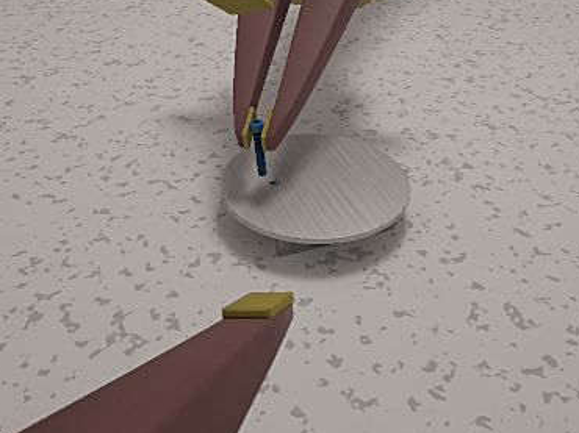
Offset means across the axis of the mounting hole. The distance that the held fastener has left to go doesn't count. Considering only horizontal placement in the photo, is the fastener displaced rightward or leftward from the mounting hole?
It's displaced leftward.
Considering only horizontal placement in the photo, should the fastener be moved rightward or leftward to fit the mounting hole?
It should be moved rightward.
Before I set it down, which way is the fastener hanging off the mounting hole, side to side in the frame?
Left
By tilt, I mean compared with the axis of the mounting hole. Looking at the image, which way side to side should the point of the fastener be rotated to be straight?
Left
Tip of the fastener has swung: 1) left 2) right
2
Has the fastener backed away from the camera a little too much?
No
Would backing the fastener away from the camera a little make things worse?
No
